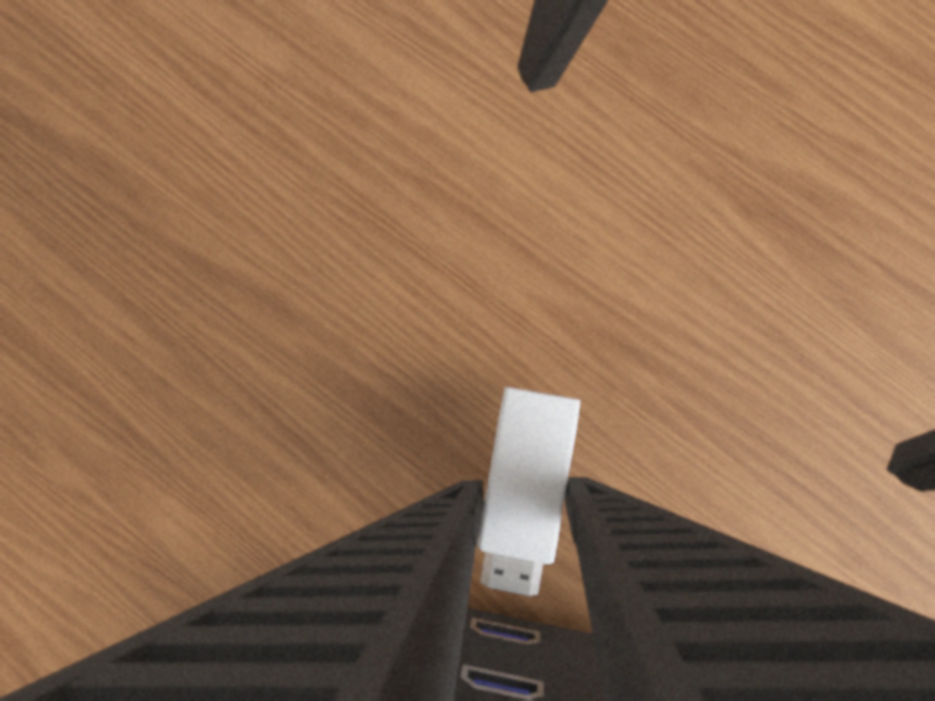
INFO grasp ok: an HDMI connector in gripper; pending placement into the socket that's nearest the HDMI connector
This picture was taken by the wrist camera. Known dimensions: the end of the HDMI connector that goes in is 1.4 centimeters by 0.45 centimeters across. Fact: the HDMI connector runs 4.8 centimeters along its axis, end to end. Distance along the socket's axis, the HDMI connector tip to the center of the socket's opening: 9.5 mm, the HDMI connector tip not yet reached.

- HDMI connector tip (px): (508, 588)
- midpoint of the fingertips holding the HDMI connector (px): (523, 492)
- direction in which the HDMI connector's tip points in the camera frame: [-0.17, 0.99, 0.00]
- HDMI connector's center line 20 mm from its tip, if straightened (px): (521, 507)
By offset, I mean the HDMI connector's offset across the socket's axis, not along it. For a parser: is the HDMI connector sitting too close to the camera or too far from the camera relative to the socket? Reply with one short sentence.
It is too far from the camera.
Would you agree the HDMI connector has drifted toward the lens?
No
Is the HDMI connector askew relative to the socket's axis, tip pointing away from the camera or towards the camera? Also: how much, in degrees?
0°
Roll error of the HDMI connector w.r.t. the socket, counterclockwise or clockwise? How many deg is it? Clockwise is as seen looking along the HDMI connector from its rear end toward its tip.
0°
